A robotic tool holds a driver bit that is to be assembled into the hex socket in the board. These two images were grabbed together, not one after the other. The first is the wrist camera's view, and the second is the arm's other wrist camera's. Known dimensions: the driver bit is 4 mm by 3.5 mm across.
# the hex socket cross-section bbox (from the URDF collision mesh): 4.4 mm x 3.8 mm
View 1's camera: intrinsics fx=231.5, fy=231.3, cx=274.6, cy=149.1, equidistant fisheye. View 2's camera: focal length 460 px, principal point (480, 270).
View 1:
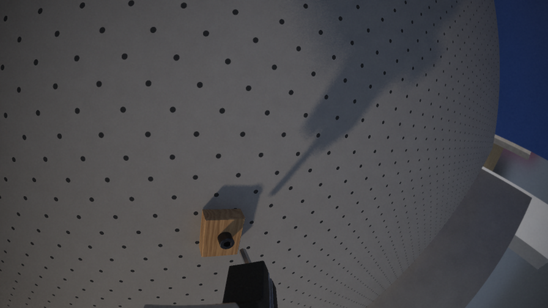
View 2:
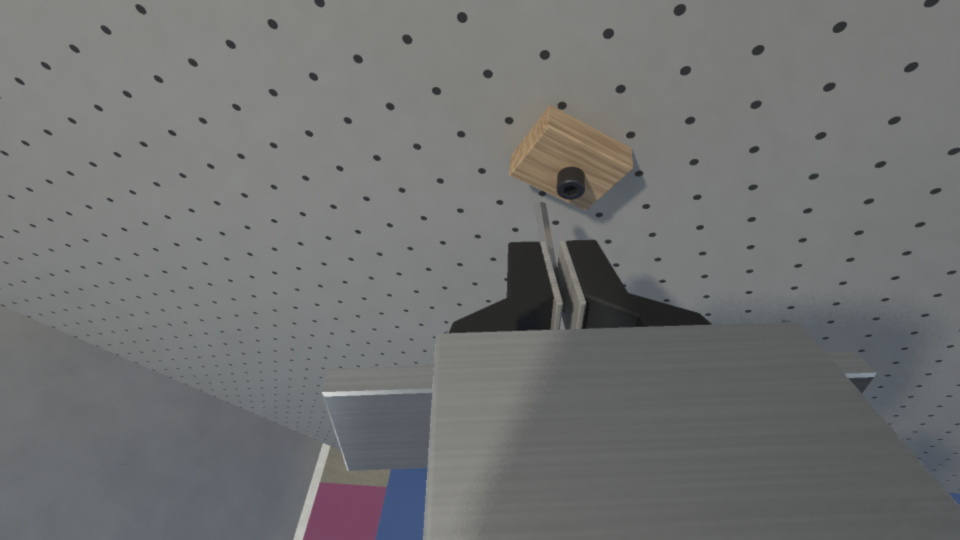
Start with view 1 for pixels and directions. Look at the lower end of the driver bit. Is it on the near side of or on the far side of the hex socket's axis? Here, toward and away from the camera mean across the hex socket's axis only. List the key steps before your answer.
View 1: tip at (242, 250), hex socket at (227, 244)
View 2: tip at (540, 205), hex socket at (570, 191)
Let g be the gap along the axis, d the offset away from view 1's camera, and s the offset to the right in view 1
s ≈ 6.3 mm
In view 1 it looks 6.1 mm out along the axis: 0.74 g + 0.67 d - 0.02 s = 6.1
In view 2 it looks -8.9 mm across the axis (right is positive): -0.98 d - 0.19 s = -8.9
Solving: g = 1.3 mm, d = 7.9 mm
Answer: far side
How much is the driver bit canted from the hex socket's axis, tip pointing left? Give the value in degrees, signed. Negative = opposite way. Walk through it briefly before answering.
Tip at (242, 250)
10 mm back along its center line: (247, 262)
If it were straight, that would be at (248, 263)
The difference has a component of 0.5 px left
At about 1.9 px/mm, that's 0.5 / 1.9 = 0.3 mm
Its rear end leans asin(0.3 / 10) = 2° that way, so its tip points right
Answer: -2
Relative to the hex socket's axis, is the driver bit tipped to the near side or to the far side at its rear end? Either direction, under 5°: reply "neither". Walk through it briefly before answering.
If it were straight, the driver bit would be seen about 50° from end-on
It's seen about 41° from end-on
Its rear end leans 50 - 41 = 9° to the near side, so its tip points to the far side
Answer: near side
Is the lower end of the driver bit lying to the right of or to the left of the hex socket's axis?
right
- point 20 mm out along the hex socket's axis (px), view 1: (238, 272)
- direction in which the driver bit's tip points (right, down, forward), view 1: [-0.36, -0.24, 0.90]
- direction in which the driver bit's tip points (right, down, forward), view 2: [-0.04, -0.82, 0.57]
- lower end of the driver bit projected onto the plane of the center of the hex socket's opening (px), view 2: (540, 202)
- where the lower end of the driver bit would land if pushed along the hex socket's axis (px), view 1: (241, 249)
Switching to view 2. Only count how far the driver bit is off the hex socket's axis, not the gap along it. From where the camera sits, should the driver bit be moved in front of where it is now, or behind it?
in front
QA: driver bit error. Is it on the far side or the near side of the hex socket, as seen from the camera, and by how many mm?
Far side, 5.1 mm
